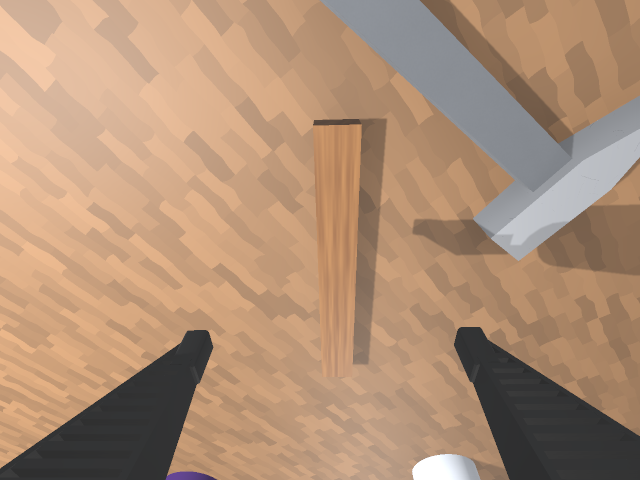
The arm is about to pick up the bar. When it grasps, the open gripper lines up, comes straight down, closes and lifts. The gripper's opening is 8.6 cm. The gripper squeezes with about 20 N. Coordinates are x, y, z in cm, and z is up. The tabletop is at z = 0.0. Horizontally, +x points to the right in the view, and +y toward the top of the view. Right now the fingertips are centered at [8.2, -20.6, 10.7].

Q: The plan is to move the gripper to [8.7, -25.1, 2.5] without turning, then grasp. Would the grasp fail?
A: Yes.
